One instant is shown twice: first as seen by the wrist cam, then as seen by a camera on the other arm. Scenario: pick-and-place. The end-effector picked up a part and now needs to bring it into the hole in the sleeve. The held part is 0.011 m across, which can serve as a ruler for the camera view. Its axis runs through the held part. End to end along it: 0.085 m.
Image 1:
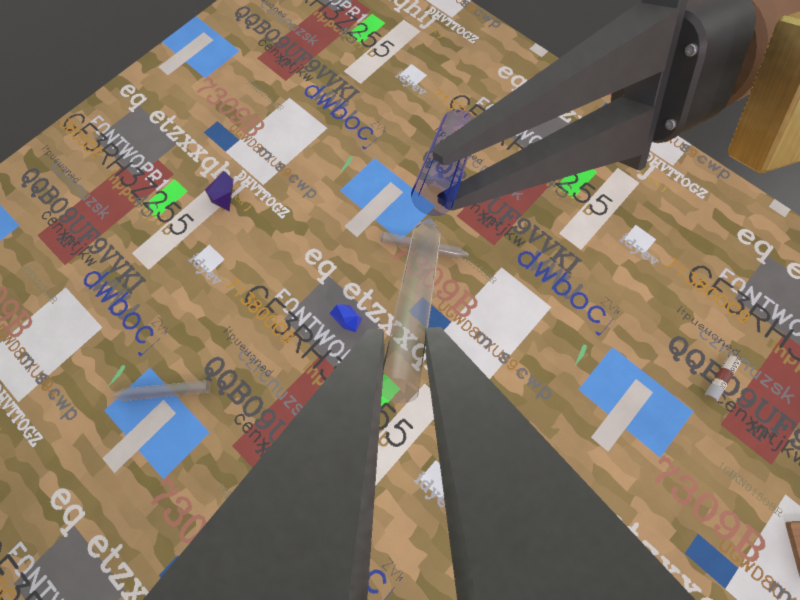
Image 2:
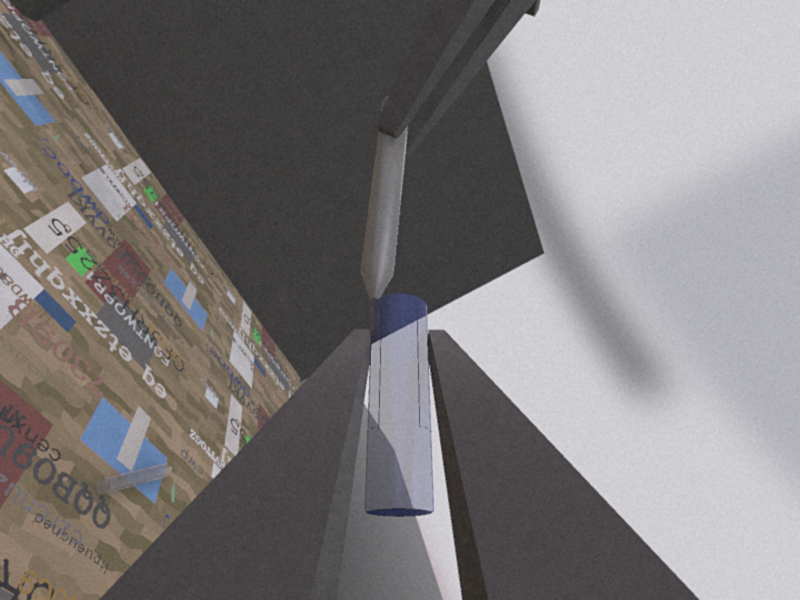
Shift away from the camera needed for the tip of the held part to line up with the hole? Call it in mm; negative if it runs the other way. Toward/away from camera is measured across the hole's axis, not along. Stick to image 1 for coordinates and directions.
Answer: -8.1
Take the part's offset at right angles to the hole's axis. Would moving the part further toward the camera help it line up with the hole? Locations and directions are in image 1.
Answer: Yes
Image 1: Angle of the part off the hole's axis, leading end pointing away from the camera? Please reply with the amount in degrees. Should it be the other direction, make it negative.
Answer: 7
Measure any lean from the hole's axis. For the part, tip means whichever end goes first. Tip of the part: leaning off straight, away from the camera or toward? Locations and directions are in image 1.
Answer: Away
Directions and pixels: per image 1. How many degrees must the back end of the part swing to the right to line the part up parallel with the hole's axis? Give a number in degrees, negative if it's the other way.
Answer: -5
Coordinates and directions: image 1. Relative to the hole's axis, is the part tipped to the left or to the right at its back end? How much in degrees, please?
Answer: right, 5°
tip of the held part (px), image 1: [429, 221]
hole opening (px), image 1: [432, 198]
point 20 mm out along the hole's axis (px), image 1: [420, 229]
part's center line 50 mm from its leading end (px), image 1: [414, 304]
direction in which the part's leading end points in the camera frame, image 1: [0.15, -0.67, 0.73]
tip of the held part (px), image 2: [373, 299]
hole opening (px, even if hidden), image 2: [399, 308]
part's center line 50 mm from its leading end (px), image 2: [388, 175]
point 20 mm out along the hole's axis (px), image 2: [399, 257]
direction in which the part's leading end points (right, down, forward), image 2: [-0.08, 0.91, -0.40]
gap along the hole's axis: 4.2 mm
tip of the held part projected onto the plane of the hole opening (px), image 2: [373, 310]
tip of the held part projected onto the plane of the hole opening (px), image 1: [431, 215]
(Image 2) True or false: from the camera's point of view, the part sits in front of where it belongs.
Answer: False
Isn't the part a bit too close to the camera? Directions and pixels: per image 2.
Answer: No
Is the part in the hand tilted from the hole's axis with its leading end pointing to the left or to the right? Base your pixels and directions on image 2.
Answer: left
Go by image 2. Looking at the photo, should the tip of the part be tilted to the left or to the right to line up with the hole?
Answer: To the right.
